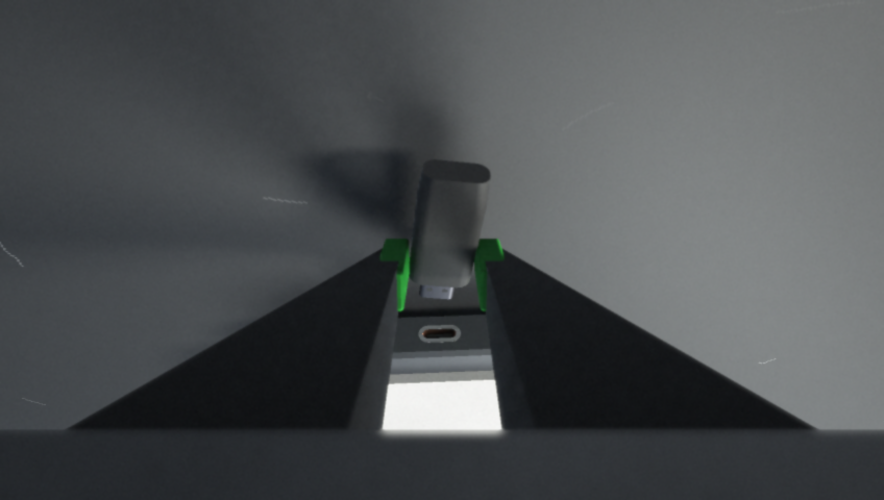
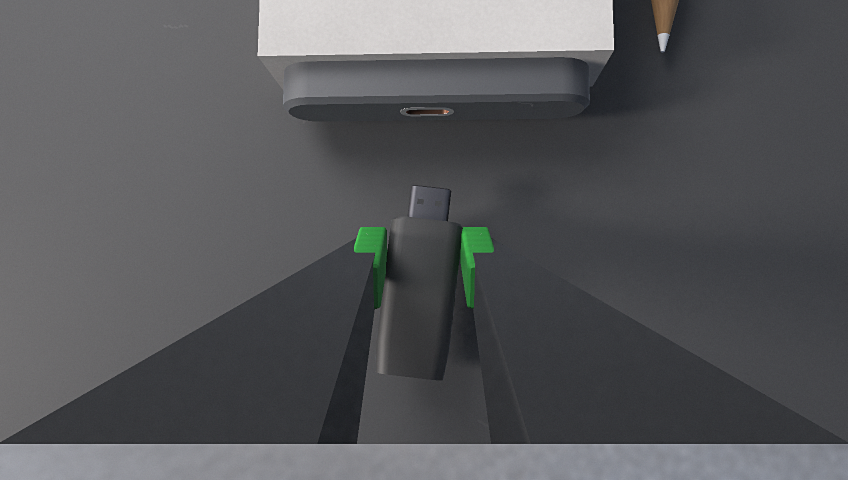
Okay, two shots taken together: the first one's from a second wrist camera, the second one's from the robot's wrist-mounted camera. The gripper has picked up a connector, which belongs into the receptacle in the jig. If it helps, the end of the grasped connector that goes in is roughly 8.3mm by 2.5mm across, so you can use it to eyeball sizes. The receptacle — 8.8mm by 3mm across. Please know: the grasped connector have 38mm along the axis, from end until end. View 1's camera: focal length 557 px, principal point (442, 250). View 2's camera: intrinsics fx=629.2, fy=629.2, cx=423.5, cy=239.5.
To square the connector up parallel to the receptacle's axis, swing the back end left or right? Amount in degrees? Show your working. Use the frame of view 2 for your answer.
Tip at (431, 187)
30 mm back along its center line: (414, 335)
If it were straight, that would be at (431, 336)
The difference has a component of 17.1 px left
At about 5.03 px/mm, that's 17.1 / 5.03 = 3.4 mm
Its back end leans asin(3.4 / 30) = 7° that way, so its tip points right
=> Right, 7°
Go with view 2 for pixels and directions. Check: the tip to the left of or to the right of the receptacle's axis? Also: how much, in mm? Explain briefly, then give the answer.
Tip at (431, 187), receptacle at (427, 111)
Gap along the axis ≈ 16.1 mm
Pushed straight in, it lands at (431, 111)
Its miss has a component of 4.4 px right
Scale that way ≈ 4.82 px/mm
Offset = 4.4 / 4.82 = 0.9 mm
=> Right, 0.9 mm
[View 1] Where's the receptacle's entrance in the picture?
(439, 333)
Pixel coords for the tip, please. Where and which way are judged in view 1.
(435, 295)
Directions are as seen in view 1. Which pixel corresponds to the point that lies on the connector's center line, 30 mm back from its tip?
(451, 202)
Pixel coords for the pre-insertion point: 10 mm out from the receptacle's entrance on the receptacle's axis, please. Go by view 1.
(439, 310)
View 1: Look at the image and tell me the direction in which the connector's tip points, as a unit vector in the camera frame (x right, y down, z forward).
[-0.12, 0.70, 0.71]
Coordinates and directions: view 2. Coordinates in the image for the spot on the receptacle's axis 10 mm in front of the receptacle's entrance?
(426, 158)
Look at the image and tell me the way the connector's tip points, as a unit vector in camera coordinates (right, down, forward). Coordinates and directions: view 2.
[0.12, -0.99, 0.12]
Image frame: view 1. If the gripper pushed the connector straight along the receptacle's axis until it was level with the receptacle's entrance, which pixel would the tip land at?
(436, 333)
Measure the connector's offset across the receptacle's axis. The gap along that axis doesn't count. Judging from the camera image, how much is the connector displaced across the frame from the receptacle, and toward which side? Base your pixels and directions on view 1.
0.9 mm toward the left
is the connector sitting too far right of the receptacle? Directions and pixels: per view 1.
no
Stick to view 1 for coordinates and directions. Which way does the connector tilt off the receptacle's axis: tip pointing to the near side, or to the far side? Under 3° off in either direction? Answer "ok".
ok
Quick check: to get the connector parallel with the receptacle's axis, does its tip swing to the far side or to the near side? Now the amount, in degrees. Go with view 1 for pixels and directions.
0°
